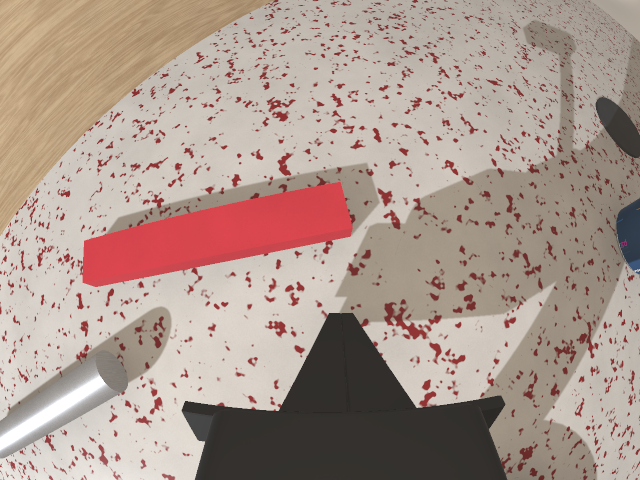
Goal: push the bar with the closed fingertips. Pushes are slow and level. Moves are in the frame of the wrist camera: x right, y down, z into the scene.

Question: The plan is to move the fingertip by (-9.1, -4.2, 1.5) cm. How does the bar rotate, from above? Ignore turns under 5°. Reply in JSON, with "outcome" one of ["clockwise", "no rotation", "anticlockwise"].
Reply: {"outcome": "no rotation"}

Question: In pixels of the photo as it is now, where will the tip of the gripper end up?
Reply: (193, 244)

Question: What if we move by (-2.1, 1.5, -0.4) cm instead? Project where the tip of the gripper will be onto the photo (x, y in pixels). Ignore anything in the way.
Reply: (302, 348)
